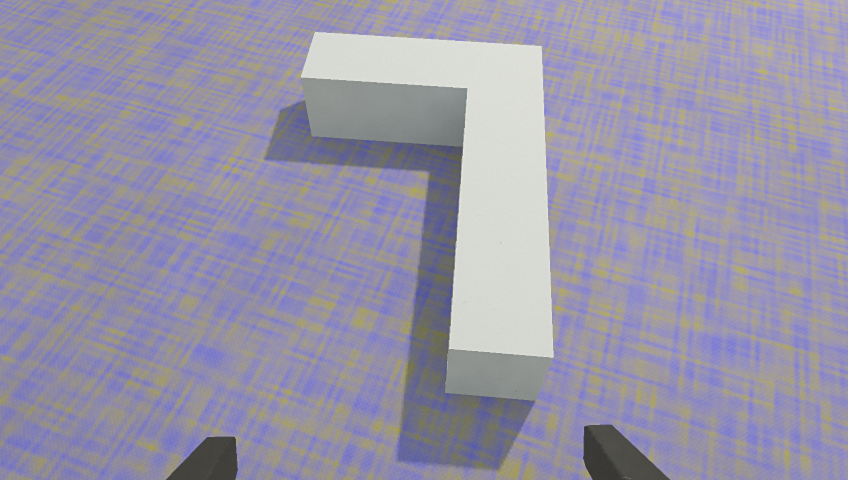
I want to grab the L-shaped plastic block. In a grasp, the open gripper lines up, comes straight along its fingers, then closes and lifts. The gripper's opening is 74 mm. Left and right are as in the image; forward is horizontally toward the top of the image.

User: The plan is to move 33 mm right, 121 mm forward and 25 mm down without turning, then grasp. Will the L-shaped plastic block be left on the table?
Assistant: No

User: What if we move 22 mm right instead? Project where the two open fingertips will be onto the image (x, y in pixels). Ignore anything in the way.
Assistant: (340, 454) and (685, 443)

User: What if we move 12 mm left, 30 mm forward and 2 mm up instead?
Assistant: (205, 323) and (515, 315)

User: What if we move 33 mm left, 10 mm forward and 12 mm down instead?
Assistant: (117, 429) and (429, 419)

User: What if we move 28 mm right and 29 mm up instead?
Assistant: (356, 404) and (773, 391)

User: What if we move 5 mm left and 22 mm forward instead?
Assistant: (231, 359) and (548, 350)

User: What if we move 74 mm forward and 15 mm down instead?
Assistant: (292, 222) and (536, 217)
